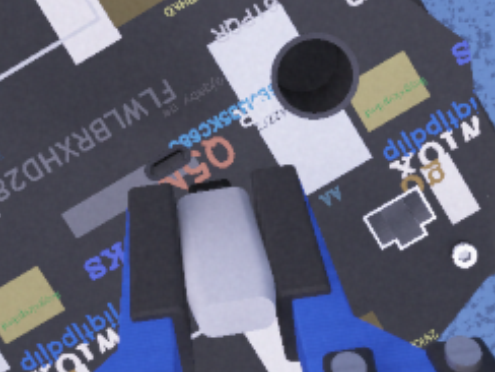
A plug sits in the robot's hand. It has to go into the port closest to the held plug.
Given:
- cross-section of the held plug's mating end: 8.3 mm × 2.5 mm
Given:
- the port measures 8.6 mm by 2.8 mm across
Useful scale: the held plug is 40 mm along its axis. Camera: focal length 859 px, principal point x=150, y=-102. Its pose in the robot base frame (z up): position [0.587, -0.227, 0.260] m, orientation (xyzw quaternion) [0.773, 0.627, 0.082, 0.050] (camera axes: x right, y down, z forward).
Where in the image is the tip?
x=209, y=186
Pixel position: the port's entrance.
x=167, y=162
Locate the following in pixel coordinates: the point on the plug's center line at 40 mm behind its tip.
x=236, y=315
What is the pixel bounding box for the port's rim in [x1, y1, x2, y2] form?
[149, 149, 186, 176]
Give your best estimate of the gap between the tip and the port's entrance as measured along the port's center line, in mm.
13.2 mm
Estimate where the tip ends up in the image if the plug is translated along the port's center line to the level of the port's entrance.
x=204, y=159
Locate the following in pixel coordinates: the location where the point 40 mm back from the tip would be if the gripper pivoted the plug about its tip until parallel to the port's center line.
x=230, y=303
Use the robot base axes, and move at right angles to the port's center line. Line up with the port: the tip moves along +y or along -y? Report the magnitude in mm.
-y, 7.5 mm
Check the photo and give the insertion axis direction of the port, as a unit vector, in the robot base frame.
[0.10, 0.03, -0.99]
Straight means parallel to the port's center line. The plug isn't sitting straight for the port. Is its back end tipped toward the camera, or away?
Away
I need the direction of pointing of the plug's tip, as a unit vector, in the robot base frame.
[0.05, 0.02, -1.00]
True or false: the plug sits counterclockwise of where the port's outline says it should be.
False.
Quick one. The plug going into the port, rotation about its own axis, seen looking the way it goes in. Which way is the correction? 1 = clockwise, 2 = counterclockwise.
2
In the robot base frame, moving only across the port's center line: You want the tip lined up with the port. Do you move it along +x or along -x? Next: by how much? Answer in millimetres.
-x, 0.9 mm
